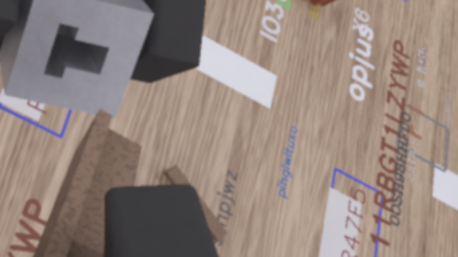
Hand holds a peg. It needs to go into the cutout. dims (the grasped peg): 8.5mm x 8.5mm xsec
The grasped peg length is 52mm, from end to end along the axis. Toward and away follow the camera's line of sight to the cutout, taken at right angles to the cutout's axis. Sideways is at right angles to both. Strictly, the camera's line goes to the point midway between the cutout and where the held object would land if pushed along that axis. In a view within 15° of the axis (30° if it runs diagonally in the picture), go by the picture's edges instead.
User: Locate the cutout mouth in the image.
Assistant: [78, 55]
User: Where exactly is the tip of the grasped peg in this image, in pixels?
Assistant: [111, 143]
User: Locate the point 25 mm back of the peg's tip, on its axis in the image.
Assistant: [83, 236]
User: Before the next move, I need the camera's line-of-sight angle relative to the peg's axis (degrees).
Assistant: 28 degrees
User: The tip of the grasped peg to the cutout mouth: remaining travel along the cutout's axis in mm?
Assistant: 15 mm
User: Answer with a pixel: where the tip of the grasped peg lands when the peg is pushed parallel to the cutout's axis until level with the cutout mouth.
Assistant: [93, 99]
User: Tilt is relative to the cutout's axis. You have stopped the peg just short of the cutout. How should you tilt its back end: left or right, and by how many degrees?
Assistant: Right, 17°
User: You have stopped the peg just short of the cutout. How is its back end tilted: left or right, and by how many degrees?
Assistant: Left, 17°
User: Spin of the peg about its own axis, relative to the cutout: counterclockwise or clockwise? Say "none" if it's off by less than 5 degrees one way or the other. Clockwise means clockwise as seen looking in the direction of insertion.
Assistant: clockwise
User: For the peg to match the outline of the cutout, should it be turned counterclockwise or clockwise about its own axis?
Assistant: counterclockwise
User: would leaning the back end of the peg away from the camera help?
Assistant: yes
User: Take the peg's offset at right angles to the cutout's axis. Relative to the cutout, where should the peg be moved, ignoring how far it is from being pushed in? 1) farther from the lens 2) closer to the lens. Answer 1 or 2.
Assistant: 2
